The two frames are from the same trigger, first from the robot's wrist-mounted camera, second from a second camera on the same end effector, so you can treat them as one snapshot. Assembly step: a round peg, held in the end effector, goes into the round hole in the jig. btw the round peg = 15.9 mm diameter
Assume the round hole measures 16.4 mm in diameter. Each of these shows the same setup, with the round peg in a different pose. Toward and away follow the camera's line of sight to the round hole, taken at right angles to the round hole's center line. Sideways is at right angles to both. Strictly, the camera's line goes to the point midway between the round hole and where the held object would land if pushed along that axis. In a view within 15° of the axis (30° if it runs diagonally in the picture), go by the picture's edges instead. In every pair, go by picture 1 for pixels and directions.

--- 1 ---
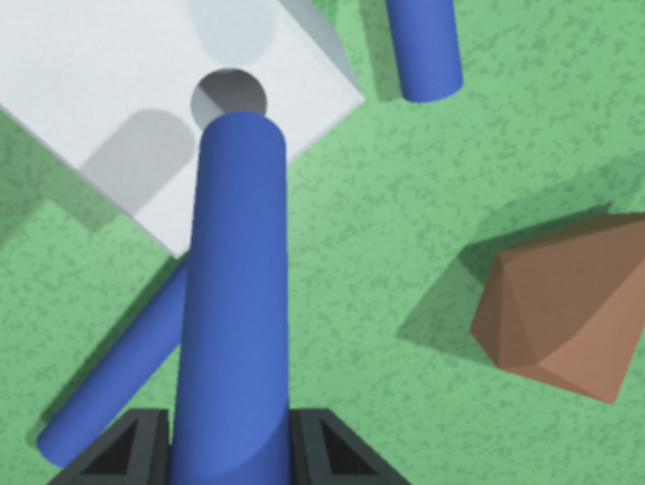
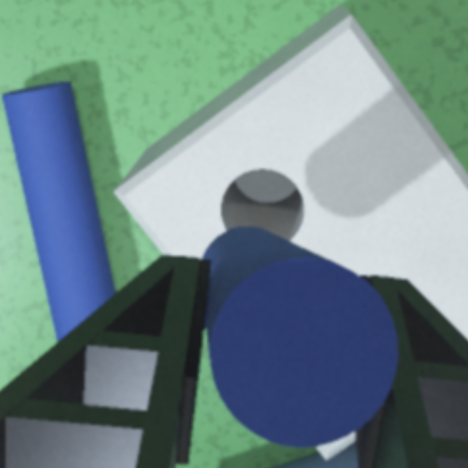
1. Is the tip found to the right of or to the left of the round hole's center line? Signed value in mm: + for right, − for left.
1.8
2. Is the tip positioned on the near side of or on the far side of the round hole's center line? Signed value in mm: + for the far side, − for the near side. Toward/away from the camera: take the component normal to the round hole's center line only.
-3.8
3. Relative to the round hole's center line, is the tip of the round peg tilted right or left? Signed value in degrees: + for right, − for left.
5

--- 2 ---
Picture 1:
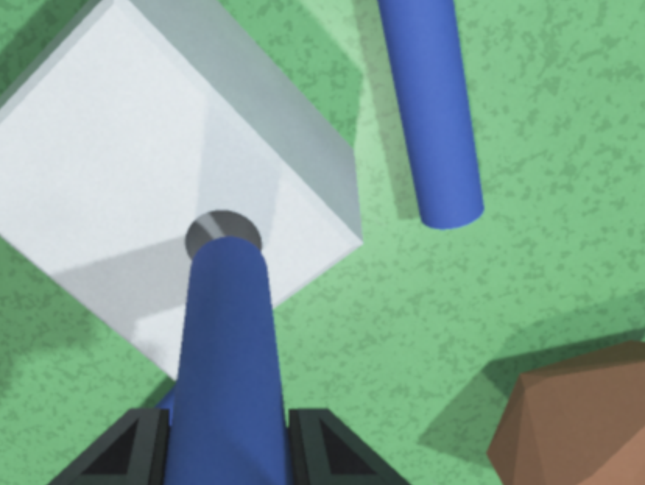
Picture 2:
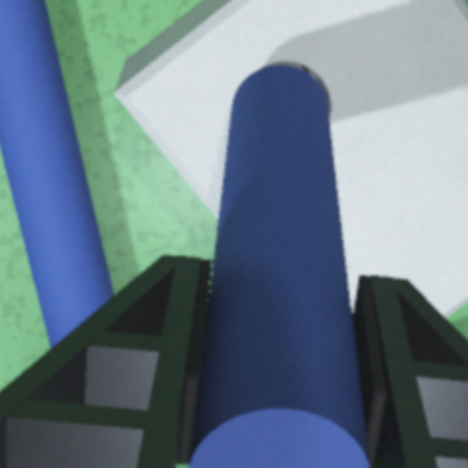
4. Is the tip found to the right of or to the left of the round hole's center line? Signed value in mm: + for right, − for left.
2.0
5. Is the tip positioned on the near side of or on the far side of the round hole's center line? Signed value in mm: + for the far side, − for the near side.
0.7
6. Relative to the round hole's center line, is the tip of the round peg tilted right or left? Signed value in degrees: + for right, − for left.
-3

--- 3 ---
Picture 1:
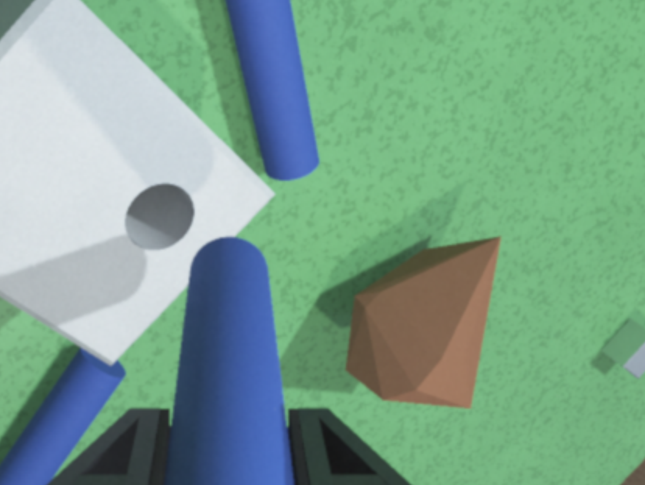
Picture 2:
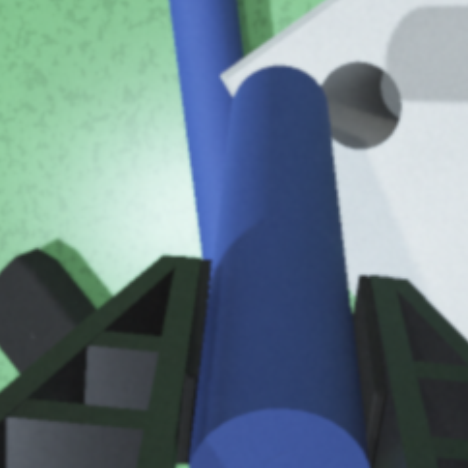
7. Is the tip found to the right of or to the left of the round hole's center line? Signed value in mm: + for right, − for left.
4.0
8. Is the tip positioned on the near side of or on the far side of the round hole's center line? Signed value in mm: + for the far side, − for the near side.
3.6
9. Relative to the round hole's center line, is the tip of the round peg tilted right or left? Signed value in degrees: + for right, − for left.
13

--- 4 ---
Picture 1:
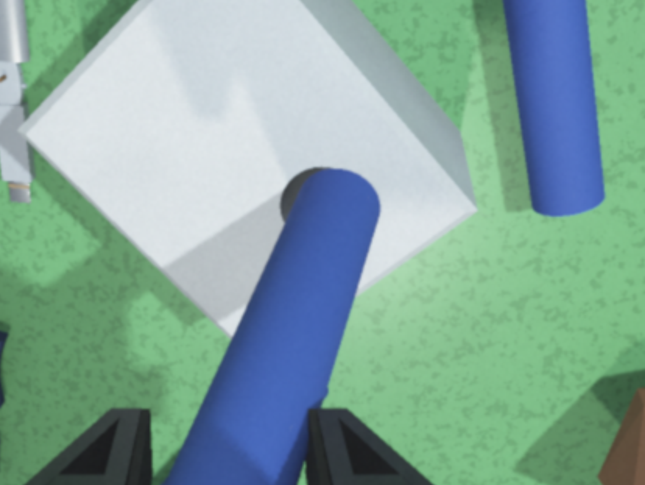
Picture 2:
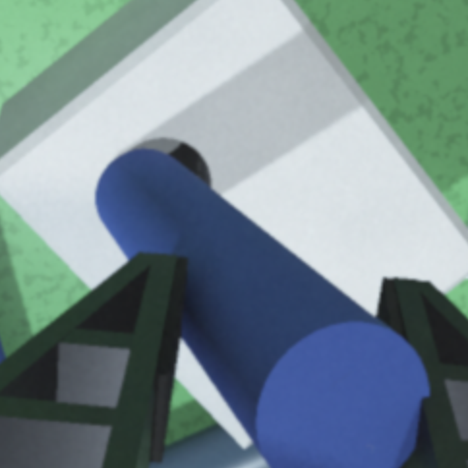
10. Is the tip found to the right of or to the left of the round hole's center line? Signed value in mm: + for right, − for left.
3.1
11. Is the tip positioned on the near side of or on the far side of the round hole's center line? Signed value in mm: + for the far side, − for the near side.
-1.6
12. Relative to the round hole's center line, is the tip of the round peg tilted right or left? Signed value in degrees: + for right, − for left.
7

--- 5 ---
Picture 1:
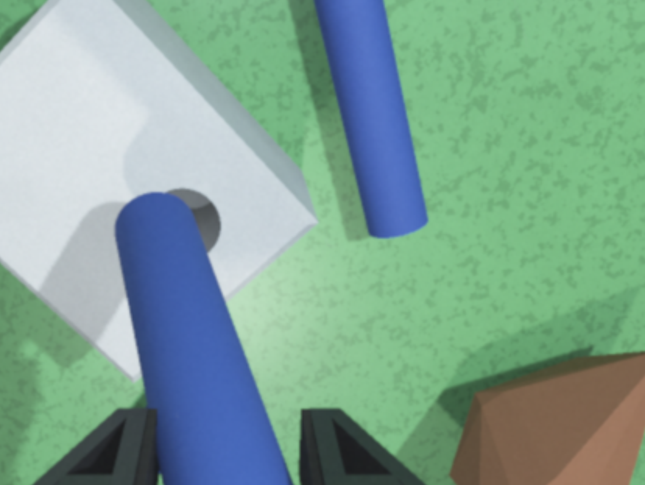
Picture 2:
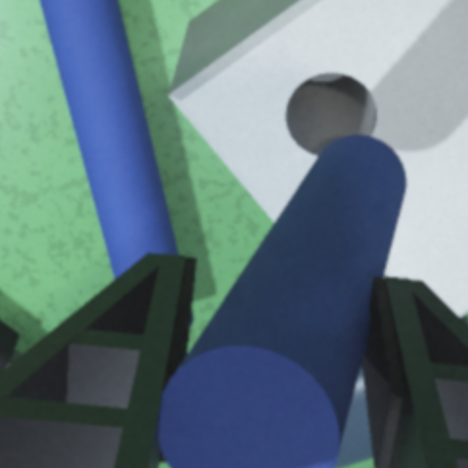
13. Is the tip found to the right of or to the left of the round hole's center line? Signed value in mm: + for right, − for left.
-5.4
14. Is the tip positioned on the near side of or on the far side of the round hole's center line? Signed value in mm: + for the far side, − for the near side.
-3.4
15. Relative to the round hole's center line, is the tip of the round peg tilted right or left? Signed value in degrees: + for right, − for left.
-13

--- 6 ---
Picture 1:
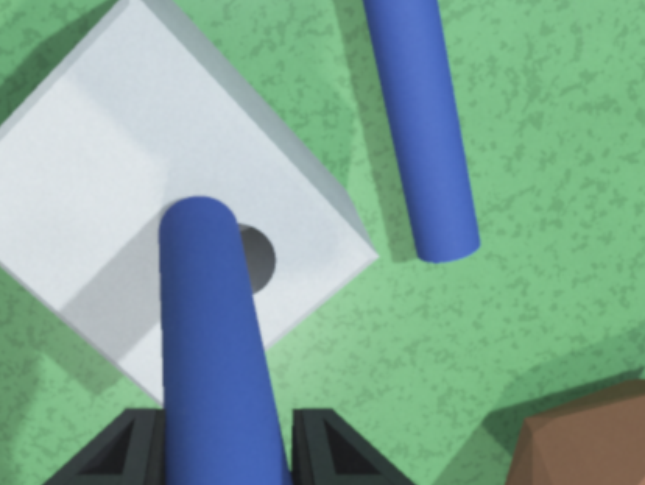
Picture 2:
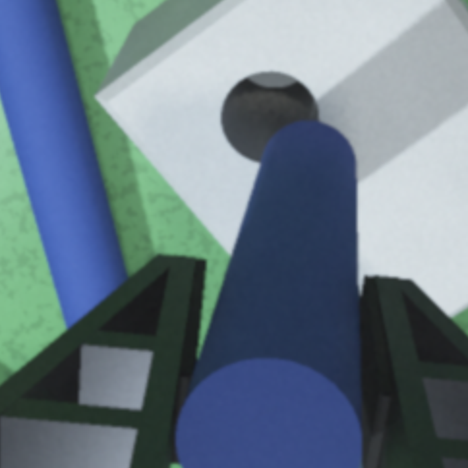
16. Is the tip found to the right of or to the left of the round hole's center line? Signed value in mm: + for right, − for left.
-7.3
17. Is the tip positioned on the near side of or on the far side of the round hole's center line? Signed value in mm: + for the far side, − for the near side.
-6.9
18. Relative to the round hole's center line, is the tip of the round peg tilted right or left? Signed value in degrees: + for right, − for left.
-4
